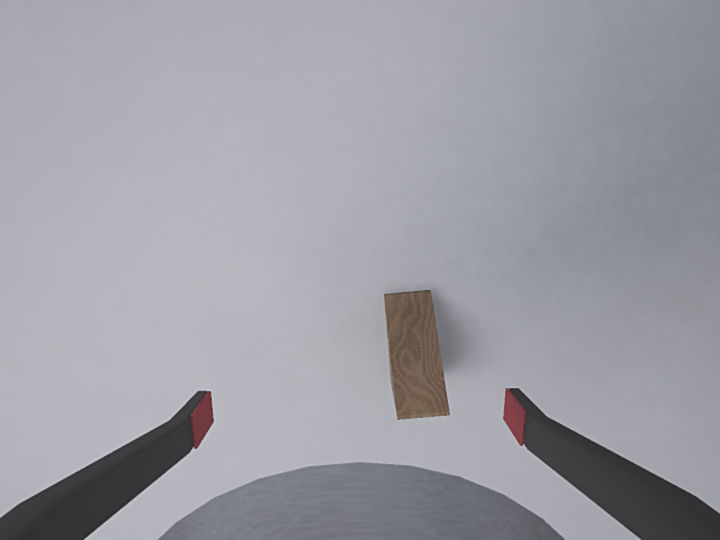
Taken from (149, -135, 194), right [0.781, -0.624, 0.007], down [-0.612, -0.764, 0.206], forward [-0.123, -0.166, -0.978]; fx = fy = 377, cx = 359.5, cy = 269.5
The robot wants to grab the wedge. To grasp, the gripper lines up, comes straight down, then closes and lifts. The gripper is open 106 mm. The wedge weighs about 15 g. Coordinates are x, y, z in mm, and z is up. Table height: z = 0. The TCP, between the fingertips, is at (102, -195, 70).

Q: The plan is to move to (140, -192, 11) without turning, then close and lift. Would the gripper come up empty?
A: Yes.

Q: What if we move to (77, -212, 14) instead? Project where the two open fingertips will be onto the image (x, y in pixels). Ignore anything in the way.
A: (239, 395) and (441, 393)

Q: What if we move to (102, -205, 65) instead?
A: (234, 417) and (513, 414)
